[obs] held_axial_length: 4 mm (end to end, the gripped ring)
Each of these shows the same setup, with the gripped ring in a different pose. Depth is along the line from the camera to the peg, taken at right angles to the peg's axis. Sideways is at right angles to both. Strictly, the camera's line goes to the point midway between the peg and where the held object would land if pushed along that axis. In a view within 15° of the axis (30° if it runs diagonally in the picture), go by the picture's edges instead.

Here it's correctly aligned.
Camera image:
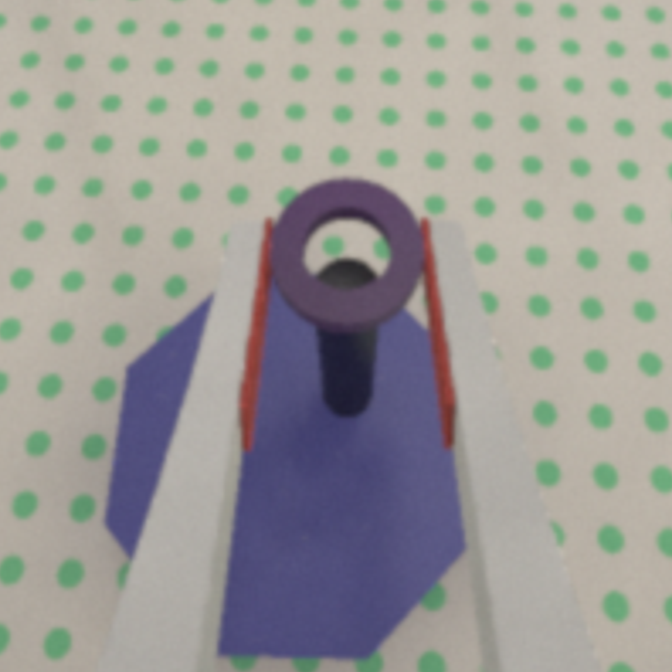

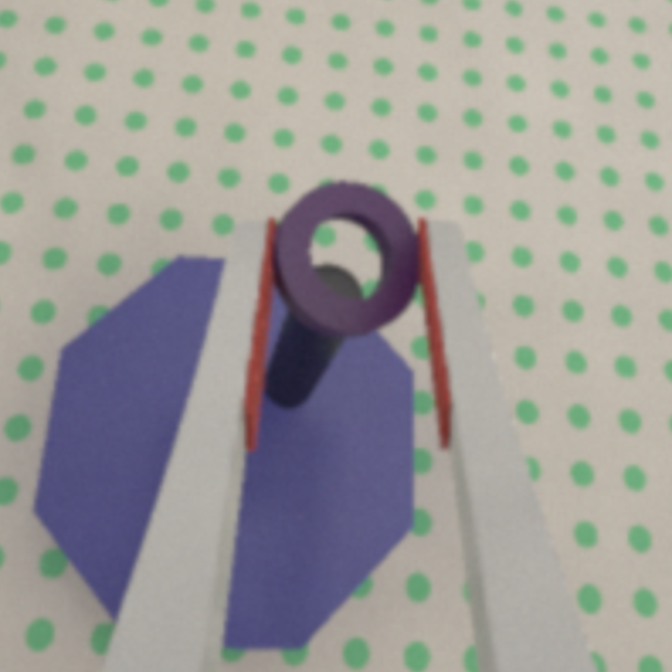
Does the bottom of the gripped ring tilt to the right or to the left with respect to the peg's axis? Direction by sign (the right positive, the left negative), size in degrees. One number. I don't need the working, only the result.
-13
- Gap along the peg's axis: 10 mm

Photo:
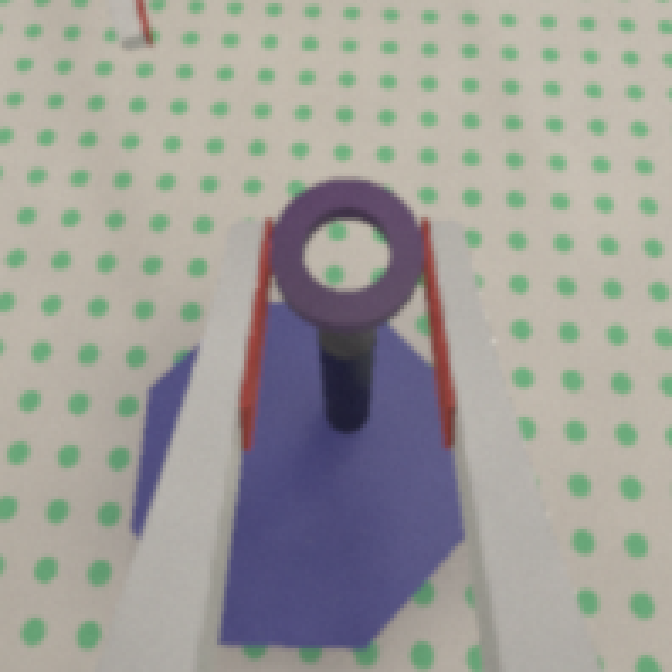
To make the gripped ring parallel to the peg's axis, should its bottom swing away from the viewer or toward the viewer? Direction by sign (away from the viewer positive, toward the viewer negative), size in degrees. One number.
-1
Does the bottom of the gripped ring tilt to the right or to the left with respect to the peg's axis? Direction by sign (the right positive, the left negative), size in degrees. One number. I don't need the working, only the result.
1
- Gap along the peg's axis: 34 mm

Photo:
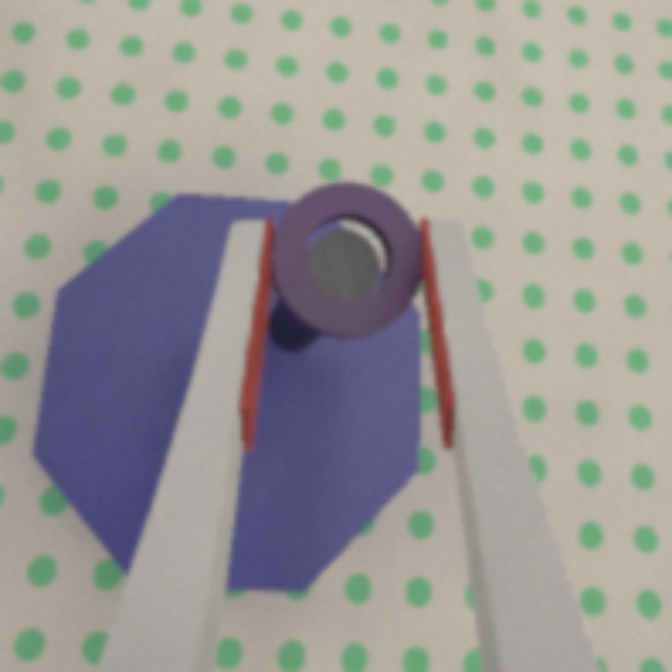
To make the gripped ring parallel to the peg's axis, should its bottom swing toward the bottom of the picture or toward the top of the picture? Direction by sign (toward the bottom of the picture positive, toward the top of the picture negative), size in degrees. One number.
0
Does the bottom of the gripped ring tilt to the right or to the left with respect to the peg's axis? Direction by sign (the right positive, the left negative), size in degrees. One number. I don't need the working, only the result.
0
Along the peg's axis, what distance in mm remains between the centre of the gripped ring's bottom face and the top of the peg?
Unclear from nearly end-on: about 0 to 11 mm. A look from the side would settle it.

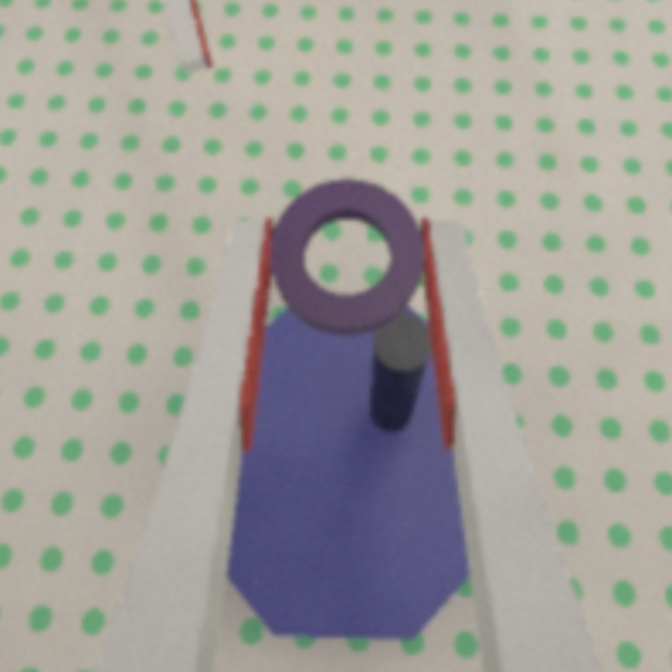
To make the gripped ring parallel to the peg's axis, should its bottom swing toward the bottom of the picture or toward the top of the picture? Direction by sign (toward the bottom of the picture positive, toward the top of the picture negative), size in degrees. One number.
2
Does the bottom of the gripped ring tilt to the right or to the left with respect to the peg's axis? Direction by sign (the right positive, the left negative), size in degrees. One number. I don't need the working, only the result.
1
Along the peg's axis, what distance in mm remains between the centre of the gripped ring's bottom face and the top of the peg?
Unclear from nearly end-on: about 38 to 55 mm. A look from the side would settle it.

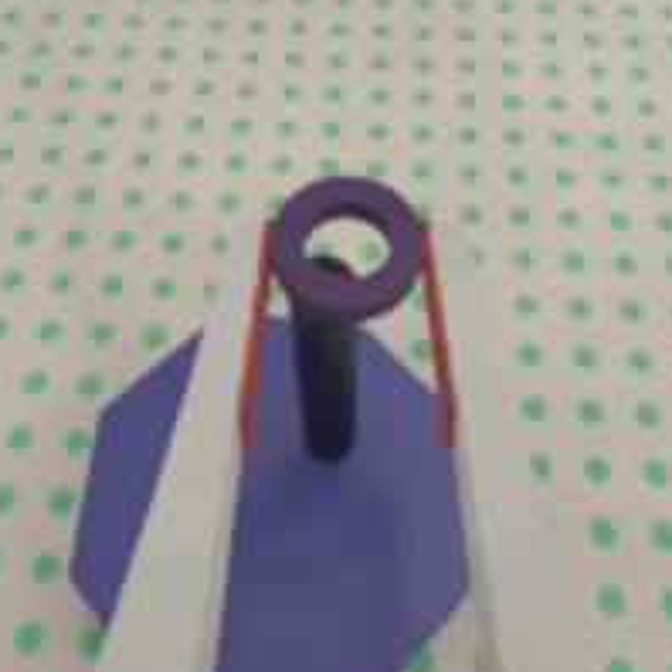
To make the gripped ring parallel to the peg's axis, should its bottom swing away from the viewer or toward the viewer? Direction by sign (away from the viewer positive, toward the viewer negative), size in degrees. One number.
1
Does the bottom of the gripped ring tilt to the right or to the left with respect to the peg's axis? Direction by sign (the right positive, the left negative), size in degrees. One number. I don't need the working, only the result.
-2
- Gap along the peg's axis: 9 mm

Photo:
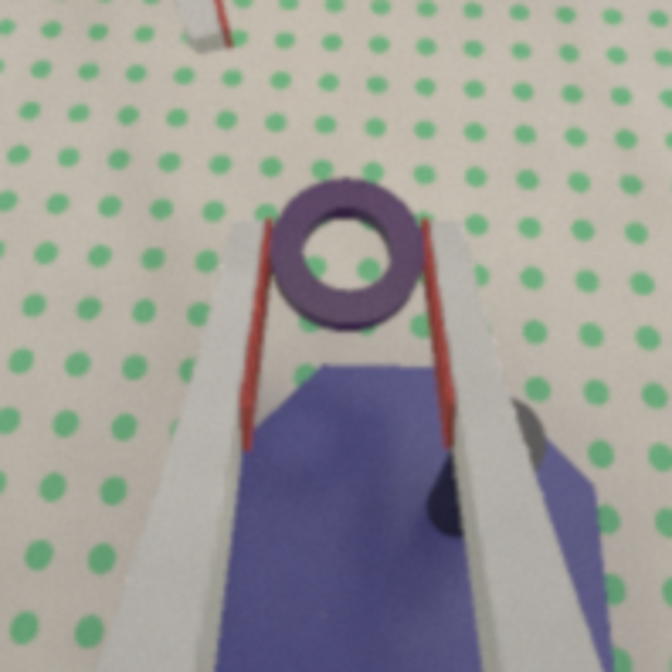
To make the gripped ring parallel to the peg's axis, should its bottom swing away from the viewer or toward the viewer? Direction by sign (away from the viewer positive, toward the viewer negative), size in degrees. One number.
1
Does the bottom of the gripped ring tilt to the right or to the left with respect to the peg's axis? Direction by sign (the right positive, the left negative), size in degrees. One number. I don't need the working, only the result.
-4
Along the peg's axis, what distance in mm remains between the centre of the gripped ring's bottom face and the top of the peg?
Unclear from nearly end-on: about 0 to 11 mm. A look from the side would settle it.

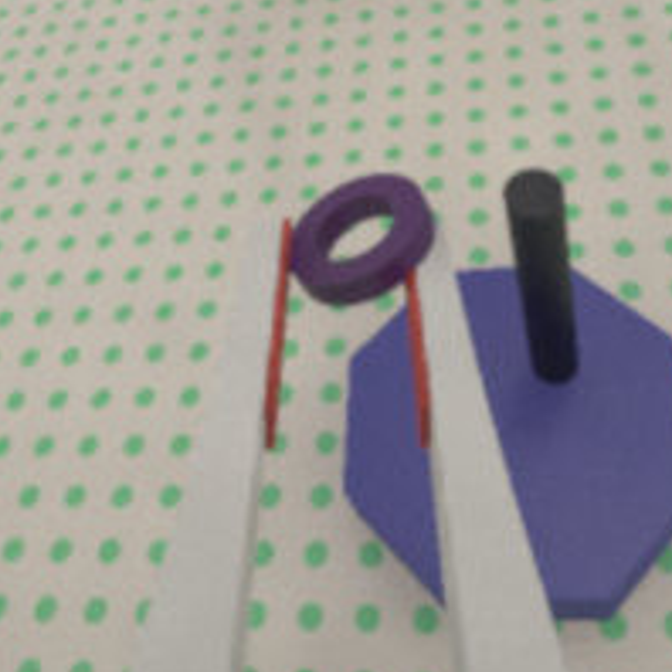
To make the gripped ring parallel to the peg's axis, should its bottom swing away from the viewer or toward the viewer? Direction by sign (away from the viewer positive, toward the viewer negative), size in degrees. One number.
15
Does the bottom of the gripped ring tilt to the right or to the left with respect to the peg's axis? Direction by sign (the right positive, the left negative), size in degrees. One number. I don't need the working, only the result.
12
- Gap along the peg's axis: 24 mm
